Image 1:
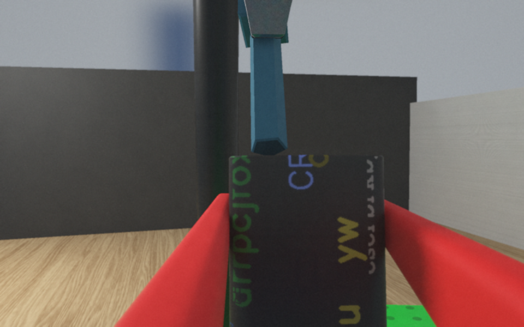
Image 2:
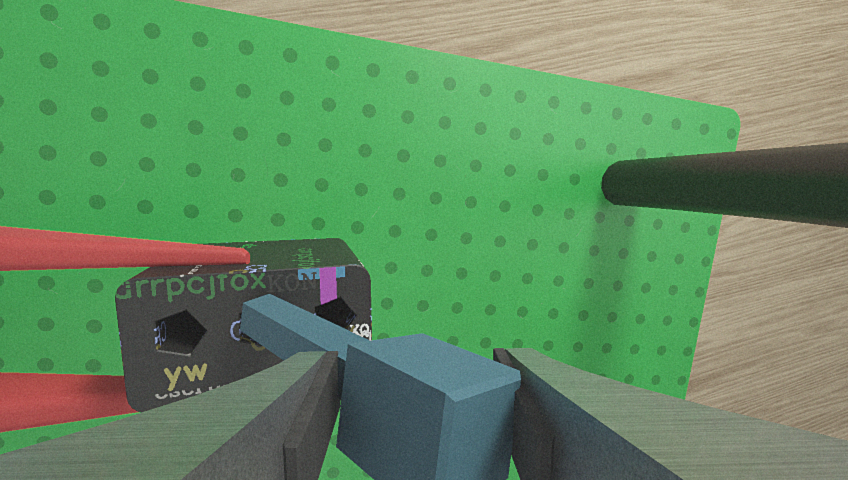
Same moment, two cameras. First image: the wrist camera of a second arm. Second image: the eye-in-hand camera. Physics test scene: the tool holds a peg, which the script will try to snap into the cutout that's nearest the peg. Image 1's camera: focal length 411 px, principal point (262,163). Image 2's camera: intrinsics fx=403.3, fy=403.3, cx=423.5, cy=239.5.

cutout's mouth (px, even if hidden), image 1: (283,162)
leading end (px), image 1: (268,148)
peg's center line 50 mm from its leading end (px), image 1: (264,42)
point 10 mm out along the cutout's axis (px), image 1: (283,132)
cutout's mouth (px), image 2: (260,325)
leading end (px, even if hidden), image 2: (259,314)
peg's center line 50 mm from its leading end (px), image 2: (359,372)
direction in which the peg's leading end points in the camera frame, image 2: [-0.70, -0.11, 0.71]
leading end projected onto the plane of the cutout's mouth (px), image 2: (260,309)
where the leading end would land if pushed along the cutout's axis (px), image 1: (268,162)
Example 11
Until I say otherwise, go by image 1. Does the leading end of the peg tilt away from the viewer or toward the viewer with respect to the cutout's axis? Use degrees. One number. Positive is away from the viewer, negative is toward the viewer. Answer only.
-27.1
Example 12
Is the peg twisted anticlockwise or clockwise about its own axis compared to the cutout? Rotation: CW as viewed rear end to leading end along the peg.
clockwise
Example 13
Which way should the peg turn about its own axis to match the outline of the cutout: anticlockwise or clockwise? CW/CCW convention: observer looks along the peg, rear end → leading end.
anticlockwise
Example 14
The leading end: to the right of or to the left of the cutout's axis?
left
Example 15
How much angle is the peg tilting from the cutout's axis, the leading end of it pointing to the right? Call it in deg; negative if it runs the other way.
1.8
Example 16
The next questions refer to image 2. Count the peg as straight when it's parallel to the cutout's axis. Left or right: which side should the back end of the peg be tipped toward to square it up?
Left
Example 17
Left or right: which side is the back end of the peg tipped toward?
Right
